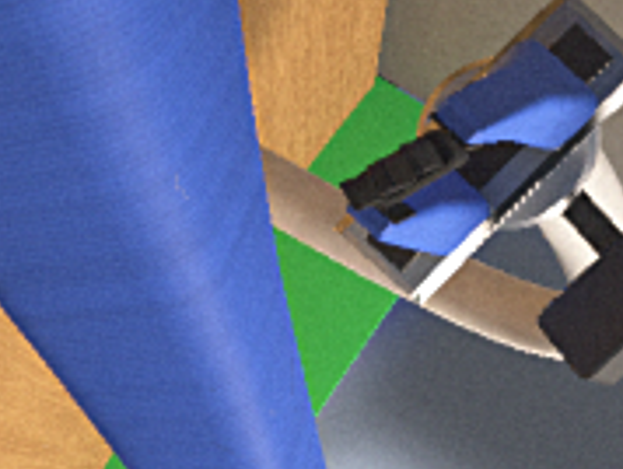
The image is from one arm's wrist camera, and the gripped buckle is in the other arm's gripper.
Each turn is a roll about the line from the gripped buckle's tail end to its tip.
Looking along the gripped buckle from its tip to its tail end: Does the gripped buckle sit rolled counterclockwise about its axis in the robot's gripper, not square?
no
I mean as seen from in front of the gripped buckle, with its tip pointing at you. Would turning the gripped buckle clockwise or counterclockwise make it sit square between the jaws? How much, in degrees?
counterclockwise, 16.2°
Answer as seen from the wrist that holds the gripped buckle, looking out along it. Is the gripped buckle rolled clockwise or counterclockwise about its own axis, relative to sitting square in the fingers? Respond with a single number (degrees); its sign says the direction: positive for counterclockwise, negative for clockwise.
16.2
